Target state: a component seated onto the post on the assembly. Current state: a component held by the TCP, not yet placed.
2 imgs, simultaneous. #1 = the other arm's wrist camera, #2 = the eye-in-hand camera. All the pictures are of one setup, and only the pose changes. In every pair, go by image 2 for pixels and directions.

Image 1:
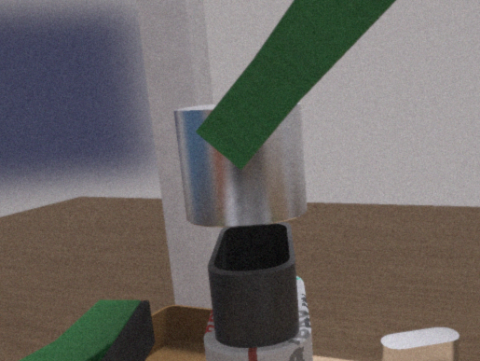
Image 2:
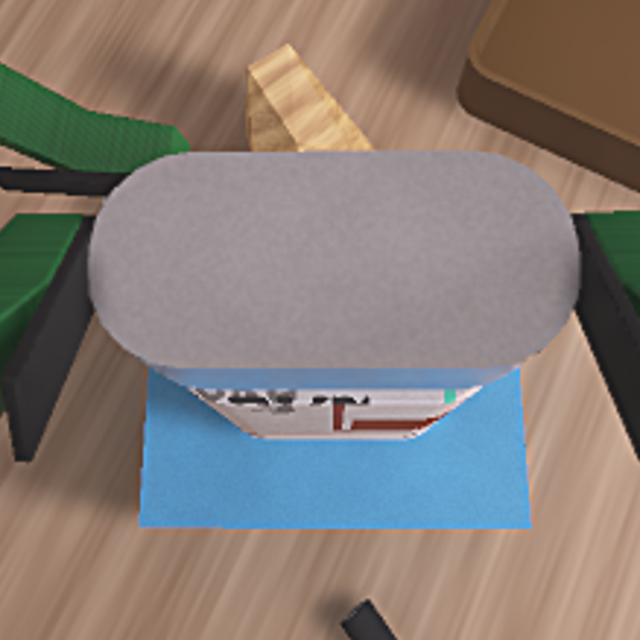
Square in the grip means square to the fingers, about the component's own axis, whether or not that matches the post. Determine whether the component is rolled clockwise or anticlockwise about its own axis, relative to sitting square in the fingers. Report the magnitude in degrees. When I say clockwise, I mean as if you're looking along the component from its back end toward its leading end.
0.0 degrees
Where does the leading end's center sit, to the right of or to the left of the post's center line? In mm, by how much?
0 mm
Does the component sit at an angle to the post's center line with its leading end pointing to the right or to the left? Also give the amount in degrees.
0.0 degrees
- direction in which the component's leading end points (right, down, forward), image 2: [0.02, 0.36, 0.93]

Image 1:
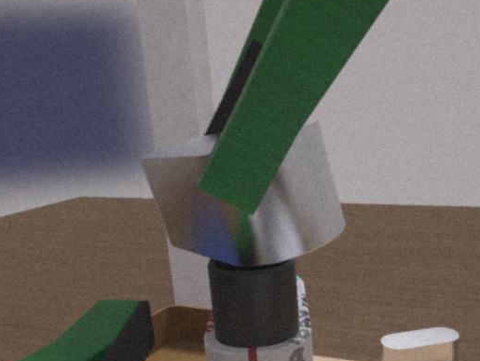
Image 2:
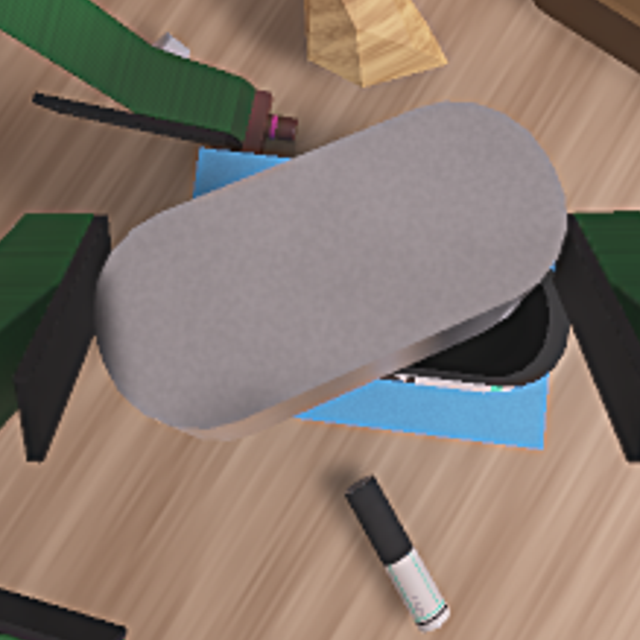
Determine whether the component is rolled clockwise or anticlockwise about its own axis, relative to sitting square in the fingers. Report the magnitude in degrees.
23.3 degrees anticlockwise
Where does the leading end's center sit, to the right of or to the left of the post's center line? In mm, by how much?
8 mm left
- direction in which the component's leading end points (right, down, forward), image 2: [0.02, 0.36, 0.93]
